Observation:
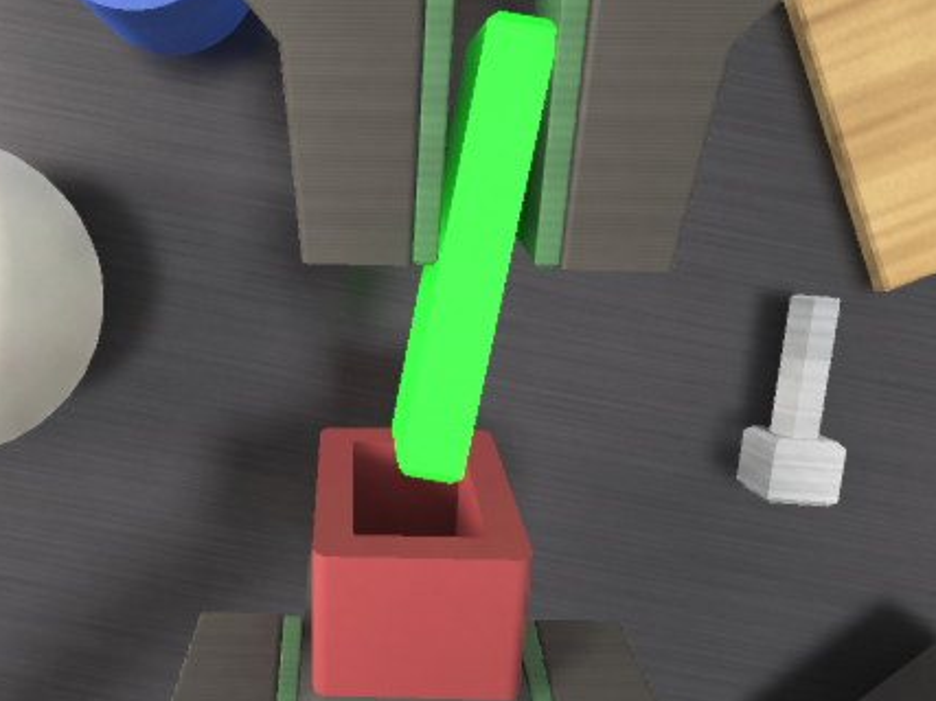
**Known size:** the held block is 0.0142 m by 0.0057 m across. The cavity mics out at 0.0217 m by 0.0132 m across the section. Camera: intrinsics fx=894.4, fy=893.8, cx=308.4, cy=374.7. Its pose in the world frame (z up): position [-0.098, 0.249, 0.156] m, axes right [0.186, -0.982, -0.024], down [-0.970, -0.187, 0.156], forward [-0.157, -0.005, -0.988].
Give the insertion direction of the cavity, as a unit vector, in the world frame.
[-0.96, -0.18, -0.21]
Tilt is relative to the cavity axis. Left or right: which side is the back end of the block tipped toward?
Right
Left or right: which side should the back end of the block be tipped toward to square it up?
Left
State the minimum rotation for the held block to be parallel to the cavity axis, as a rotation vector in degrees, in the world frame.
[0, -9, 9]
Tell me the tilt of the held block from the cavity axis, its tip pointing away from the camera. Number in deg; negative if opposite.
-10.3
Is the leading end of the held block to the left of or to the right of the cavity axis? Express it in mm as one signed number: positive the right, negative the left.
1
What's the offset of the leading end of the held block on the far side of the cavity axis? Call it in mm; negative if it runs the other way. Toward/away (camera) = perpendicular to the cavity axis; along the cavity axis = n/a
-9
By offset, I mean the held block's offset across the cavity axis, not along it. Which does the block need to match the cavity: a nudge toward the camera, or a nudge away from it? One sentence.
It needs a nudge away from the camera.
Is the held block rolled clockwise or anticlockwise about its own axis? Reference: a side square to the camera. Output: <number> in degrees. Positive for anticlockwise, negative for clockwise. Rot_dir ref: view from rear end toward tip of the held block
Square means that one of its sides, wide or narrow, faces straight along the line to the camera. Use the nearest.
7.7
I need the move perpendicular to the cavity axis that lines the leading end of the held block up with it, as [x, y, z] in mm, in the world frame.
[1.8, 0.3, -8.8]
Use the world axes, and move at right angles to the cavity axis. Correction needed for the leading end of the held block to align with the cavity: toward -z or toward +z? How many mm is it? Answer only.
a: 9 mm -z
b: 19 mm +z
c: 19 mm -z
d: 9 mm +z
a
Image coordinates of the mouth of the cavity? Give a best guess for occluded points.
(412, 484)
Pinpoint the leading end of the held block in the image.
(422, 458)
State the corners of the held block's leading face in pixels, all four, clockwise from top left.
(398, 437), (437, 444), (450, 483), (405, 475)
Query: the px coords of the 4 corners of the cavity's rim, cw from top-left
(352, 441), (461, 443), (487, 537), (353, 535)
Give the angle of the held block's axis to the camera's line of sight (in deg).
74.4
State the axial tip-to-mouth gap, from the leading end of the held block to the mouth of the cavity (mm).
8
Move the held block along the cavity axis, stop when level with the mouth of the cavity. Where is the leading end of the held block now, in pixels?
(419, 526)
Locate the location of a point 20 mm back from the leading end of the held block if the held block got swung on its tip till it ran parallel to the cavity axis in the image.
(432, 258)
